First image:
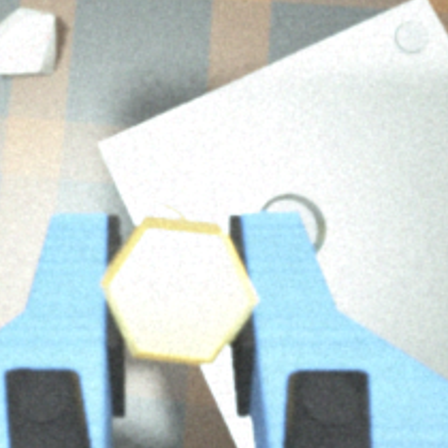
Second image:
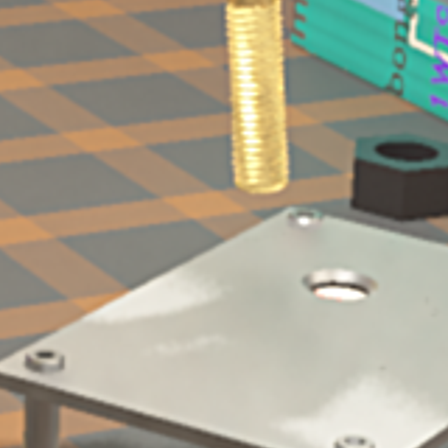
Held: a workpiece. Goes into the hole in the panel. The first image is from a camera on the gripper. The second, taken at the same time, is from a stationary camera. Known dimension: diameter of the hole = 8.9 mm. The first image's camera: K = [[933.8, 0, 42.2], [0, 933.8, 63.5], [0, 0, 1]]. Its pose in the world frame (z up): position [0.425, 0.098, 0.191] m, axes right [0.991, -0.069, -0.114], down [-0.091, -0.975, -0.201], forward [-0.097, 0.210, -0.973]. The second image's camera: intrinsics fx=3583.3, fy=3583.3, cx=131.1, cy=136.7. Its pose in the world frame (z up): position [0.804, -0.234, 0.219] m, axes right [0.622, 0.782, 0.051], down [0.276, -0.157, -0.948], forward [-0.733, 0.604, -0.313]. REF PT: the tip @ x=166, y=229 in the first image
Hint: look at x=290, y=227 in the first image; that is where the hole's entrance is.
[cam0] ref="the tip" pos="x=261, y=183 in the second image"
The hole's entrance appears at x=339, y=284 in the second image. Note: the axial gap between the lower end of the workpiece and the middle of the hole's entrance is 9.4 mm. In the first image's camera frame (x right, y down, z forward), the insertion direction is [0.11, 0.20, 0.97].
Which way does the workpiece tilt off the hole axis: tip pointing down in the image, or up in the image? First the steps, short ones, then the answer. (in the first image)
Tip at x=166, y=229
50 mm back along its center line: x=176, y=281
If it were straight, that would be at x=174, y=214
The difference has a component of 67.1 px down in the image
At about 10.35 px/mm, that's 67.1 / 10.35 = 6.5 mm
Its back end leans asin(6.5 / 50) = 7° that way, so its tip points up in the image
Answer: Up
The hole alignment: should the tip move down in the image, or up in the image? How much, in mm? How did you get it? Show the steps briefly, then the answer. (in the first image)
Tip at x=166, y=229, hole at x=290, y=227
Gap along the axis ≈ 9.4 mm
Pushed straight in, it lands at x=166, y=230
Its miss has a component of 2.6 px down in the image
Scale that way ≈ 6.36 px/mm
Offset = 2.6 / 6.36 = 0.4 mm
Answer: 0.4 mm up
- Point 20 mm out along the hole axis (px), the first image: x=311, y=223
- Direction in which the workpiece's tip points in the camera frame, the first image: [0.11, 0.07, 0.99]
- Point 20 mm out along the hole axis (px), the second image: x=349, y=153
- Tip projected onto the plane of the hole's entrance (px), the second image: x=257, y=242
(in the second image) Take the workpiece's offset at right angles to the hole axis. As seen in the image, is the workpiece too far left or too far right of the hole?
Too far left
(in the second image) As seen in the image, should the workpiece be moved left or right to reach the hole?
Right
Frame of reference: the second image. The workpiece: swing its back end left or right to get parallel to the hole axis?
Right
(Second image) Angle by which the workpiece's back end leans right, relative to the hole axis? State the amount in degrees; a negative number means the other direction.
-6
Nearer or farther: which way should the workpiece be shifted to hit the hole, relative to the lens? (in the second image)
Nearer
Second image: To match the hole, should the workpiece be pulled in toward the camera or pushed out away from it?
Pulled in
